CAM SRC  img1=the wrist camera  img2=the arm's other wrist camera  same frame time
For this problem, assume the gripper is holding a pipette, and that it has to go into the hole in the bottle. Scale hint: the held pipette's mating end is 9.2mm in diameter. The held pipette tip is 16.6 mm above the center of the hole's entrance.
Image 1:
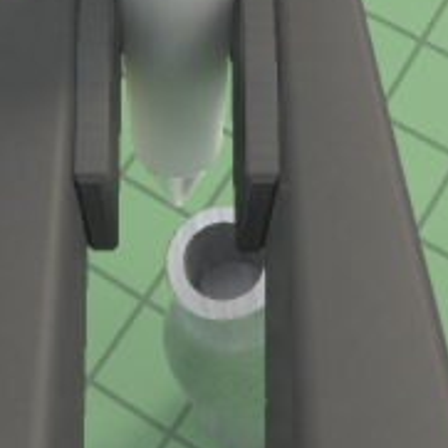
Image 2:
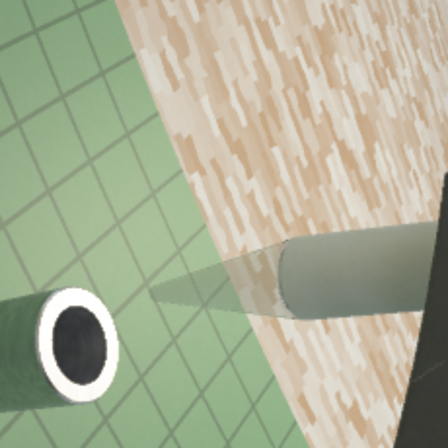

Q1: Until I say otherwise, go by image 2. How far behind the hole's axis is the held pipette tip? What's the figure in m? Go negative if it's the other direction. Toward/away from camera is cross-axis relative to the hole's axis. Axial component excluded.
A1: -0.0022

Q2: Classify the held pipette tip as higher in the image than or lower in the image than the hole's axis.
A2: higher

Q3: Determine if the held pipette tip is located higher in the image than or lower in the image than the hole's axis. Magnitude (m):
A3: higher, 0.0049 m

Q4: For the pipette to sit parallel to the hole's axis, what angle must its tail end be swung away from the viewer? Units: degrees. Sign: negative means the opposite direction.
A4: -6

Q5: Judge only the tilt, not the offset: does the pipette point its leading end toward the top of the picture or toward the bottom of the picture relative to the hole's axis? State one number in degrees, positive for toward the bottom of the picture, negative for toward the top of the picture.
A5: -3

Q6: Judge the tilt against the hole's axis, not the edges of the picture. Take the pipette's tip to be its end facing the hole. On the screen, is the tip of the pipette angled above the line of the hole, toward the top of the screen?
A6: Yes

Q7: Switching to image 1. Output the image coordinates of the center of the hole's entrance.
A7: [223, 260]

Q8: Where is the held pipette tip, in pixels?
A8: [176, 199]

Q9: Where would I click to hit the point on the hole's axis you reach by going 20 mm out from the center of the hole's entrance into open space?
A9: [209, 213]

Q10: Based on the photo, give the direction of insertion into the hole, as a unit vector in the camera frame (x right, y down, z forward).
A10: [0.16, 0.44, 0.88]

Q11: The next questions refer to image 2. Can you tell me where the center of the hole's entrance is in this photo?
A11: [80, 344]

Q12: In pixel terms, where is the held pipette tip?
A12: [153, 293]

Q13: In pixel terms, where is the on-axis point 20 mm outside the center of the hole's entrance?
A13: [191, 327]

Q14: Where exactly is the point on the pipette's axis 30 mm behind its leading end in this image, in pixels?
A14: [377, 270]

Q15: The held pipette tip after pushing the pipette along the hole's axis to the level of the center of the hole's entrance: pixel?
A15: [63, 310]

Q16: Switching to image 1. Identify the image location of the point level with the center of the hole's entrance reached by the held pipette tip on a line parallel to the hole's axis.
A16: [191, 240]

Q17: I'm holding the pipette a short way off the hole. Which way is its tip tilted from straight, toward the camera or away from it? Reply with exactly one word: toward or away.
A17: away

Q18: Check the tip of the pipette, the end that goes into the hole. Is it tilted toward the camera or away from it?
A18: Away from it
